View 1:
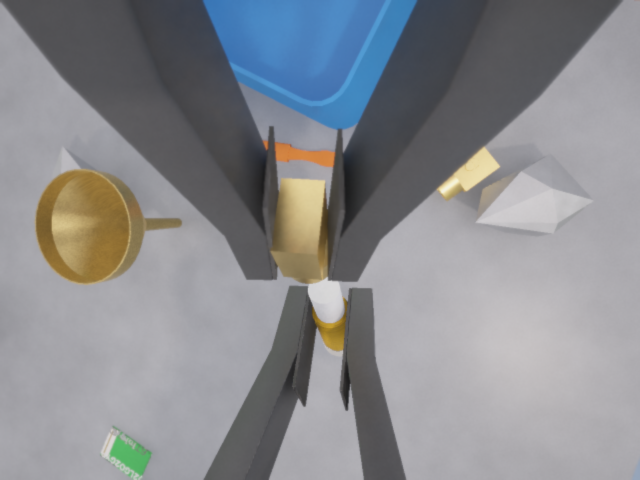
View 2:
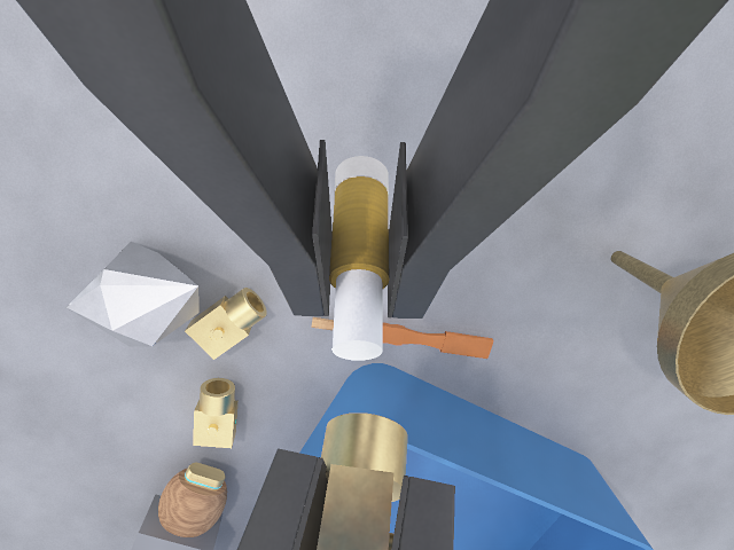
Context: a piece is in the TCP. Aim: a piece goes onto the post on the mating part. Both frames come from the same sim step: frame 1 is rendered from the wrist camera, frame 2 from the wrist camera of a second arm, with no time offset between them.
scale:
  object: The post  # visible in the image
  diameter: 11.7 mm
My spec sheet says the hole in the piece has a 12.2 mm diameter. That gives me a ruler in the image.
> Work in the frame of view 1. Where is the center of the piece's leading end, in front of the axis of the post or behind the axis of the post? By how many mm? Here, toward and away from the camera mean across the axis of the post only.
Behind, 3.2 mm
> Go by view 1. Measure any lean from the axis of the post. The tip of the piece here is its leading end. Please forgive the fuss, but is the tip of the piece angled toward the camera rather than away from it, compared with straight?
No
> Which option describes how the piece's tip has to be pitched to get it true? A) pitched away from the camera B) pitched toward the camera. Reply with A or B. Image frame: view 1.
B
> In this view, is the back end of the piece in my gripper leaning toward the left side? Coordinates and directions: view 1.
No
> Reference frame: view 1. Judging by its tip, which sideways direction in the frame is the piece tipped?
Left
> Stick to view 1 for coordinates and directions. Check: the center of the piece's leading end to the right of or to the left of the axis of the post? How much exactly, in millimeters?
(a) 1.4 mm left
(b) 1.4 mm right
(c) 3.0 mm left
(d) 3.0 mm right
a
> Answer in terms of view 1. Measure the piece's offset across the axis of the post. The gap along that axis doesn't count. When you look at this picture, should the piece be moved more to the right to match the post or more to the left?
right
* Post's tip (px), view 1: [323, 288]
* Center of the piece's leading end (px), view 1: [309, 258]
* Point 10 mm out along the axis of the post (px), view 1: [319, 276]
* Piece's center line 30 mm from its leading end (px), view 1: [300, 221]
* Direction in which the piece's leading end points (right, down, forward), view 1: [0.06, 0.36, 0.93]
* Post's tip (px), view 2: [357, 350]
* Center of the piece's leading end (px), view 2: [367, 432]
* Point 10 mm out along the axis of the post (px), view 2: [356, 393]
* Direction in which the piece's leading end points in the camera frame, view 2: [0.11, -0.72, 0.69]
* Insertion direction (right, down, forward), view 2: [0.01, -0.84, 0.53]
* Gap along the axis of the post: 17.7 mm
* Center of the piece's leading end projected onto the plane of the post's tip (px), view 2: [367, 355]
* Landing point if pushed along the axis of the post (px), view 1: [317, 282]
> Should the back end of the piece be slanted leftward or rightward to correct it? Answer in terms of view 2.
It should be slanted rightward.
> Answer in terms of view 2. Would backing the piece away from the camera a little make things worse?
Yes
